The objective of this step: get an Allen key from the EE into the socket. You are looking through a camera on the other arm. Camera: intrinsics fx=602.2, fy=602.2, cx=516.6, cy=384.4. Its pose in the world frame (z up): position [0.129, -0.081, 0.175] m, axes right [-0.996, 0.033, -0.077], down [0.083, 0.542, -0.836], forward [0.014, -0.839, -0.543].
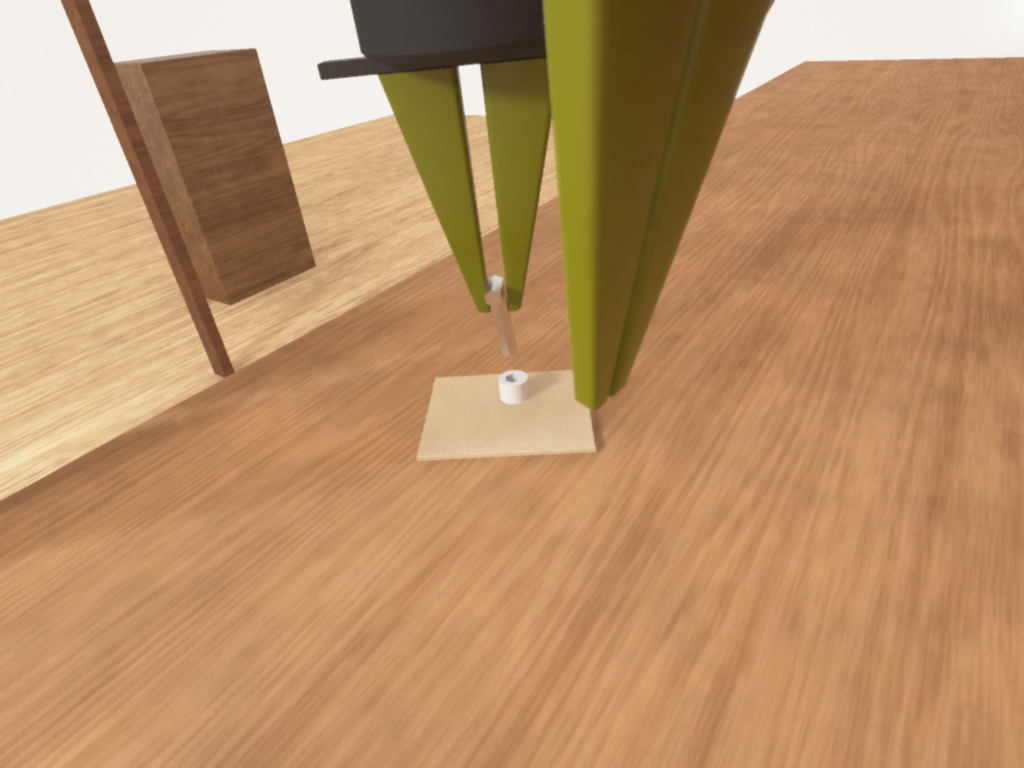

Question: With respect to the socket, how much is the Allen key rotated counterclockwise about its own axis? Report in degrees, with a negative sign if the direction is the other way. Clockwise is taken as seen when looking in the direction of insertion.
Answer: -2

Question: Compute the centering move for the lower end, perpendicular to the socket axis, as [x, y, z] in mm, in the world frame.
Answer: [-0.1, 0.0, 0.0]

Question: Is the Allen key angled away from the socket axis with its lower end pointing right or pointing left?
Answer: Right

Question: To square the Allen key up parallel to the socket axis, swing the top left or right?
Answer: Right

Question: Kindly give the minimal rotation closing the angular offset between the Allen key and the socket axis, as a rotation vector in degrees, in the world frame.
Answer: [-1, -6, 0]

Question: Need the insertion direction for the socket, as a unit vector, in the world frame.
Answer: [0.00, 0.00, -1.00]
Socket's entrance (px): (513, 378)
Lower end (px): (510, 353)
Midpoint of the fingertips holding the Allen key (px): (499, 309)
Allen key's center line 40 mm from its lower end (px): (494, 281)
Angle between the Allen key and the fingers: 6°
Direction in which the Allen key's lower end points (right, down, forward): [0.19, 0.83, 0.53]
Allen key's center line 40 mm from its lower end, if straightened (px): (503, 280)
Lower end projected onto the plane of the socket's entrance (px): (512, 377)
